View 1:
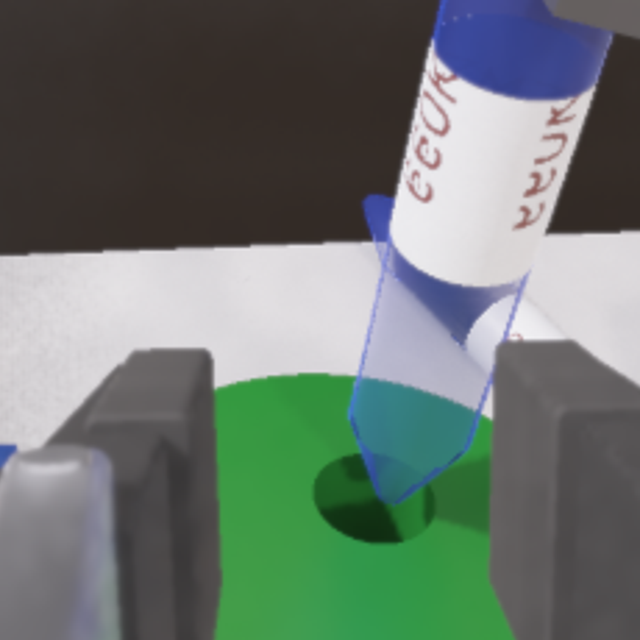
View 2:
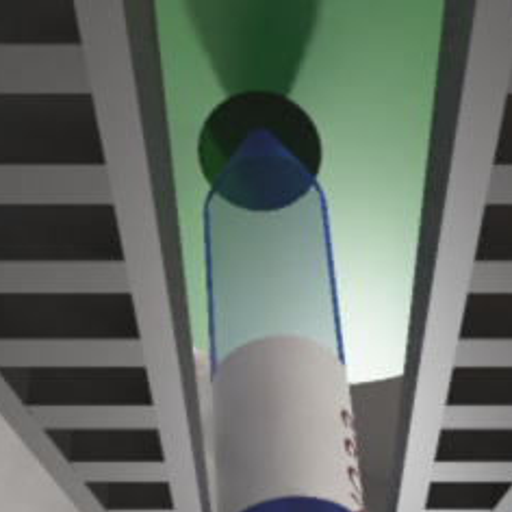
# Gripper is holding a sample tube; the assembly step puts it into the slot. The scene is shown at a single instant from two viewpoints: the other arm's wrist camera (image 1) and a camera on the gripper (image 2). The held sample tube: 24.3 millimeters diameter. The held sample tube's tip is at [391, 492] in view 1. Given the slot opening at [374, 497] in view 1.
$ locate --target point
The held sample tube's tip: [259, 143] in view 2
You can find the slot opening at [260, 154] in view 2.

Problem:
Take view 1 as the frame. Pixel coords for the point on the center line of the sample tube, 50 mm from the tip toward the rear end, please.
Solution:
[442, 312]

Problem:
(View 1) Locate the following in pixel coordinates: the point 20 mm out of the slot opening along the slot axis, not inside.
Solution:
[389, 427]

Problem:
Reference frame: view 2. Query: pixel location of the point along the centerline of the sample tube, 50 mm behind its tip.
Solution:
[274, 322]

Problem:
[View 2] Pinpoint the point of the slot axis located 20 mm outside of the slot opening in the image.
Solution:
[258, 222]

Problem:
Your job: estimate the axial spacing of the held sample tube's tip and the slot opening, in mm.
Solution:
1.3 mm

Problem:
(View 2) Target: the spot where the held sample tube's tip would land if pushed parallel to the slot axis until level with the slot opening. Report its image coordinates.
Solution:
[259, 138]

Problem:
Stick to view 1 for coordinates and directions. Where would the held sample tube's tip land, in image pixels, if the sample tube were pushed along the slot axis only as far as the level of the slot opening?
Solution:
[390, 497]

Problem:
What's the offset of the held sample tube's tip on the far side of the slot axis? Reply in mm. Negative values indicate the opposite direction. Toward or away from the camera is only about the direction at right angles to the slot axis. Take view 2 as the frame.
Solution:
-3.3
